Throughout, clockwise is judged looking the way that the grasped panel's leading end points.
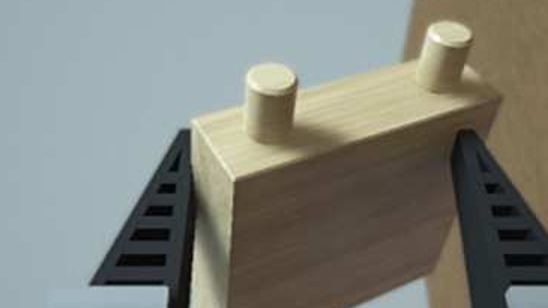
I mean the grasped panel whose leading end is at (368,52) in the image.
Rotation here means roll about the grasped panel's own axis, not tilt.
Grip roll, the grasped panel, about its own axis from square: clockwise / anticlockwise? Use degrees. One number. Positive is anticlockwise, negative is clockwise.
-29
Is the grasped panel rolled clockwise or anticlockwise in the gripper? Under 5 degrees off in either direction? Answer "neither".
clockwise
